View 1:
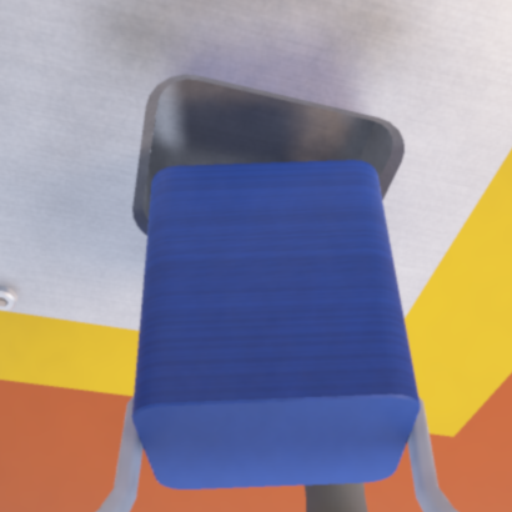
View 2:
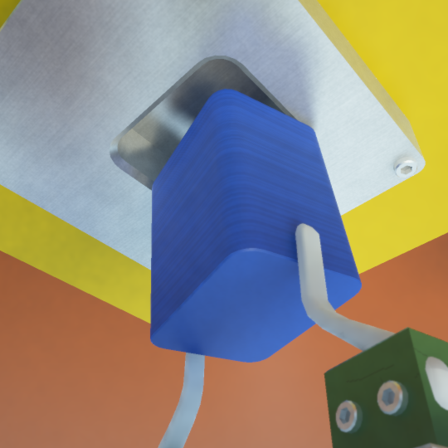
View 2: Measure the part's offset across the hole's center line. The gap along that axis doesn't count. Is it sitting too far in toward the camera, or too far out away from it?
Too far out away from it
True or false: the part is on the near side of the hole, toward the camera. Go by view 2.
False
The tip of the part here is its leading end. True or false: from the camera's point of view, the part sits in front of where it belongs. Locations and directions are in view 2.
False
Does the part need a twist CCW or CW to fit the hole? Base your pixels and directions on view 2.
It needs a 15.5° twist CW.
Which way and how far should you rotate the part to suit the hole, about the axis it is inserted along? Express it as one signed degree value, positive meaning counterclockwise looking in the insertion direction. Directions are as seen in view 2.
-15.5°
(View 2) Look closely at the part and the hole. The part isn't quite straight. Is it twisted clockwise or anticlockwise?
anticlockwise
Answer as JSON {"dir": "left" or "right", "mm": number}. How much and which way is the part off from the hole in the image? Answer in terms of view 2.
{"dir": "right", "mm": 7.3}
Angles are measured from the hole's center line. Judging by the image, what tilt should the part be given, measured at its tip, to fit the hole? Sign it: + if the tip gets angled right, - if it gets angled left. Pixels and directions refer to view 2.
5.6°
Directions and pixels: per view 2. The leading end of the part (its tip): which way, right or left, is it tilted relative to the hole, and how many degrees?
Left, 5.6°
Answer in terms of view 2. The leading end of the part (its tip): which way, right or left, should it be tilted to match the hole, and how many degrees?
Right, 5.6°
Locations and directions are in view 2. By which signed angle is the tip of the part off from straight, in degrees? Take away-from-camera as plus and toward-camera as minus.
-2.3°
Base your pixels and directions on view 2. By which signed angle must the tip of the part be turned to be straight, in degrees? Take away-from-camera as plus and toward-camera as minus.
+2.3°
